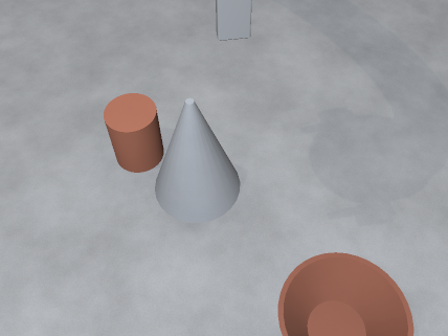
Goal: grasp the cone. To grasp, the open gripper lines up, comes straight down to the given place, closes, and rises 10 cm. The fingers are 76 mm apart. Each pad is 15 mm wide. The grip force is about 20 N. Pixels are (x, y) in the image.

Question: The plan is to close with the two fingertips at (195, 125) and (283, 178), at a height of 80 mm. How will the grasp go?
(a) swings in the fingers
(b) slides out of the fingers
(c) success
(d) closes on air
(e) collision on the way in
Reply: e
